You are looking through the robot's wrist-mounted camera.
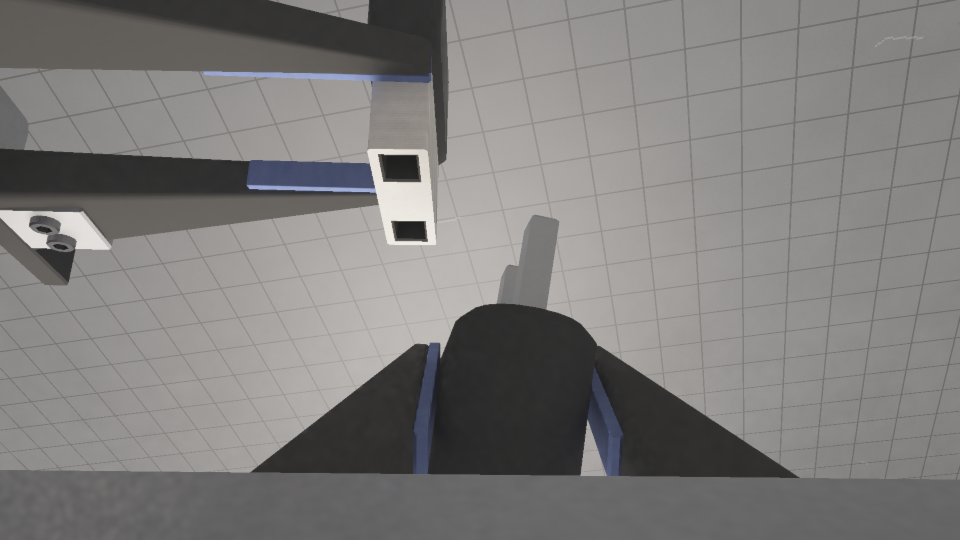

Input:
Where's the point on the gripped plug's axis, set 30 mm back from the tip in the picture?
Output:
(497, 438)
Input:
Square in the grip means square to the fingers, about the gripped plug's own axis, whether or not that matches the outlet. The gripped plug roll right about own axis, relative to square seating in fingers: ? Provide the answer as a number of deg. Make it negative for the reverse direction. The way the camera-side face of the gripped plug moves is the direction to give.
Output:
7
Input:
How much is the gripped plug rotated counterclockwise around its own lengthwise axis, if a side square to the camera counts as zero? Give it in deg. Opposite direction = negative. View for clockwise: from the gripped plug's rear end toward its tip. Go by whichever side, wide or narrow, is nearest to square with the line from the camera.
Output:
-7
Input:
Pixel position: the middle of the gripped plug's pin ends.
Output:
(527, 249)
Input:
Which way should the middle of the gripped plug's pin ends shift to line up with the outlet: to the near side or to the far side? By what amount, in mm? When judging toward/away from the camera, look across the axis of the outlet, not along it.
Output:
far side, 4.1 mm
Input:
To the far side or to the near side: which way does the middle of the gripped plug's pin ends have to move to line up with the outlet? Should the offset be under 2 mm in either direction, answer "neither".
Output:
far side
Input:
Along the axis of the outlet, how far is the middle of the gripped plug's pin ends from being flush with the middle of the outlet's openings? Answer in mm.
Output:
10.2 mm
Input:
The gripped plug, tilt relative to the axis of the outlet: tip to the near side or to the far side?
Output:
near side
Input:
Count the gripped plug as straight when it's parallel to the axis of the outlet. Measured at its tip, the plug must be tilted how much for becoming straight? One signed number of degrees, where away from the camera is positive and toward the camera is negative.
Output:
+4°
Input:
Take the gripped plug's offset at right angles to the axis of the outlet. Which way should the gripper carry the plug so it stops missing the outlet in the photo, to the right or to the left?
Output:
It should carry it to the left.
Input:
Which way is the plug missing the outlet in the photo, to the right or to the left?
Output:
It's missing it to the right.
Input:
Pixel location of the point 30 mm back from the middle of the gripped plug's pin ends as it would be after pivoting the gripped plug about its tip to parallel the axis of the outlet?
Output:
(530, 438)
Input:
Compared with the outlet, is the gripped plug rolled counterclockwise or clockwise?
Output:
clockwise
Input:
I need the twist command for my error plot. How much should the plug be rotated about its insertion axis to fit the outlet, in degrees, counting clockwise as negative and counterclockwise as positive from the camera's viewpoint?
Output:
7°
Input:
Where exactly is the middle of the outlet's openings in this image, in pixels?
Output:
(405, 202)
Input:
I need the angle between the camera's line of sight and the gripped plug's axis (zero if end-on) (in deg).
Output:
68°
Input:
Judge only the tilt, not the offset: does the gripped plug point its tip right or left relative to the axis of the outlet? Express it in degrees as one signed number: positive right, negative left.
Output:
9
